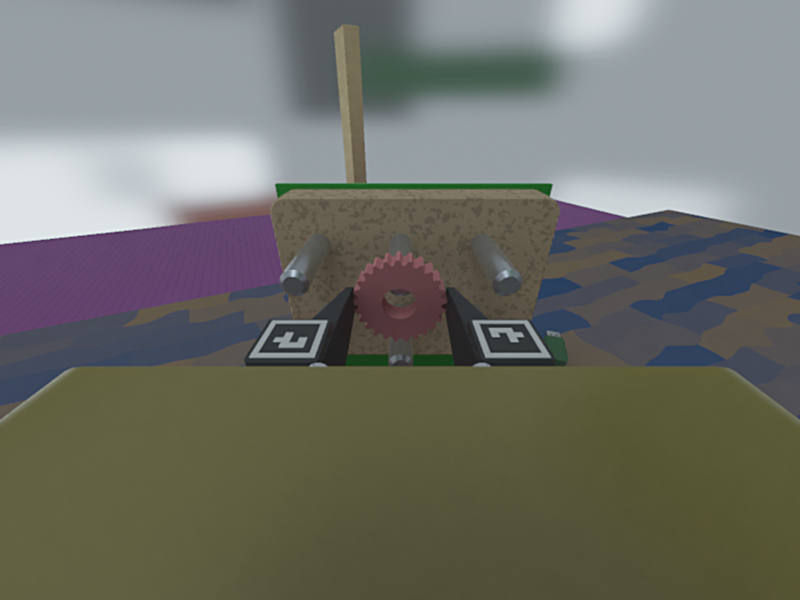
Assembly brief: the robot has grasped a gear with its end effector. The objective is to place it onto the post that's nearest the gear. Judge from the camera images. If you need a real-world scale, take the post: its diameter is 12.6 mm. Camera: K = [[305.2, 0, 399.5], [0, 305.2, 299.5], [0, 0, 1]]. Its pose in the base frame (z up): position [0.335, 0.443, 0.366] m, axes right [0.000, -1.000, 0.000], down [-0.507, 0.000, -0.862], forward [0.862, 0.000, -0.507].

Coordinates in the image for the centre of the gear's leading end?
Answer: (400, 293)

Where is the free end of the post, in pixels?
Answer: (400, 285)

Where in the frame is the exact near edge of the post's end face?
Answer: (400, 276)

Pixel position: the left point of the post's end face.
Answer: (390, 285)

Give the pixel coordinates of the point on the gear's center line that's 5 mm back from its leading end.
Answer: (399, 299)

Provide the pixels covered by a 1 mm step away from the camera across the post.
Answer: 2.1

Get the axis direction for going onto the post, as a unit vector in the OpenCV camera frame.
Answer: [0.00, -0.51, 0.86]

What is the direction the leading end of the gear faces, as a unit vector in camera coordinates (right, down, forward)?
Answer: [0.04, -0.51, 0.86]

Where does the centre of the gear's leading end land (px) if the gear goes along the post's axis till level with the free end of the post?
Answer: (400, 288)

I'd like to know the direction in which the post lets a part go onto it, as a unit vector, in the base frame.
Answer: [1.00, 0.00, 0.00]

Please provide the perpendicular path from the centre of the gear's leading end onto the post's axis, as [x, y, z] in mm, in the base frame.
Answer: [0.0, -0.2, 1.6]

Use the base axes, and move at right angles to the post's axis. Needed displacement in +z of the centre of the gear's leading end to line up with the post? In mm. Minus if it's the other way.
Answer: 1.6

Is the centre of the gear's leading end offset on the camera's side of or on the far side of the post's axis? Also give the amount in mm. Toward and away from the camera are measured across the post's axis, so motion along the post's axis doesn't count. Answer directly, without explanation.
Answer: Far side, 1.6 mm

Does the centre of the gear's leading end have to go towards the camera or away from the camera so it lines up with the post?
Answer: Towards

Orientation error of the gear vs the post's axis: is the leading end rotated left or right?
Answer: Right

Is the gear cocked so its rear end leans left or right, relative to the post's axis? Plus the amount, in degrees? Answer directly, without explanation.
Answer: Left, 3 deg

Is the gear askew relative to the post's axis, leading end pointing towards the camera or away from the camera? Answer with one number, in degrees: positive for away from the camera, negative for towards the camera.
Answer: 0
